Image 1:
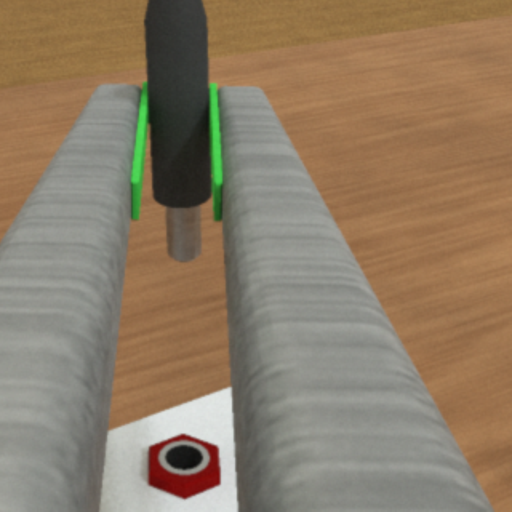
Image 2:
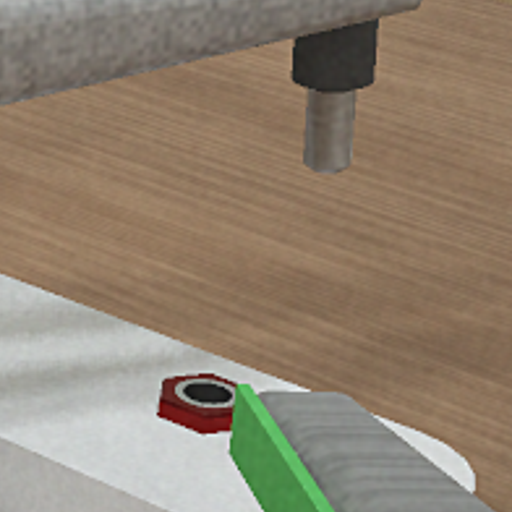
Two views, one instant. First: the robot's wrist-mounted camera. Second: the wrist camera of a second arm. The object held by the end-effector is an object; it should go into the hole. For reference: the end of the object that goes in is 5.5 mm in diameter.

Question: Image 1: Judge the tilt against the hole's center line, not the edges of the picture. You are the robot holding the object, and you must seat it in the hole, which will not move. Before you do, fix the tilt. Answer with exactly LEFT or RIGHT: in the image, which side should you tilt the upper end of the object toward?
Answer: RIGHT

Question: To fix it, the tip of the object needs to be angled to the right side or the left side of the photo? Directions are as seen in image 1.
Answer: It needs to be angled to the left side.

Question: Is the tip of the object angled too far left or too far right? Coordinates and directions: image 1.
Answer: Too far right

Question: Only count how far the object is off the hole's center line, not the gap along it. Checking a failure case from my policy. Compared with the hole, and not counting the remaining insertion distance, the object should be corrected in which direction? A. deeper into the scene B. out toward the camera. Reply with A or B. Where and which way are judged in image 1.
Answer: B

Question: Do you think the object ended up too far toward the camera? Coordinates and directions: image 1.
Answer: No

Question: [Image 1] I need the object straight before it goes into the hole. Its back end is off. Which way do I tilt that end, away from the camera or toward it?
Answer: Away from the camera.

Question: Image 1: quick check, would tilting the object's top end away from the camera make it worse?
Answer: no

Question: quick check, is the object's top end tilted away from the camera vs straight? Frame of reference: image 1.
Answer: no
